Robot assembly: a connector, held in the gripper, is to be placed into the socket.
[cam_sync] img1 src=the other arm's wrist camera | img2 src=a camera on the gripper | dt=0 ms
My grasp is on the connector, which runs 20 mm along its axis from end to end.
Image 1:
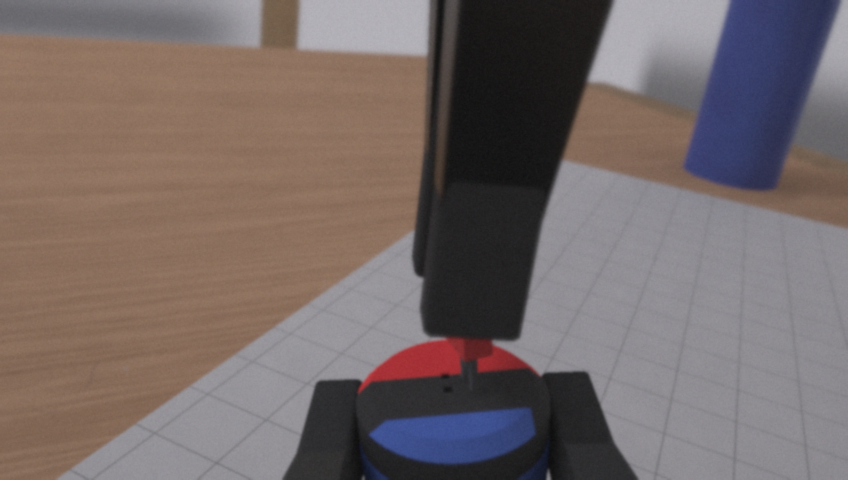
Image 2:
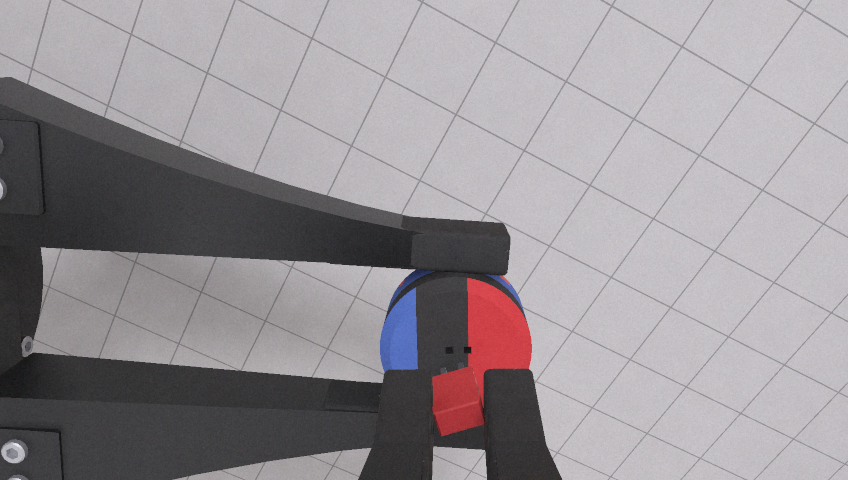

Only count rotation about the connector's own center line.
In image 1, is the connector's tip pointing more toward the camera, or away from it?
Away

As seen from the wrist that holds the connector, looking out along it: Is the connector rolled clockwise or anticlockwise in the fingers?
Anticlockwise
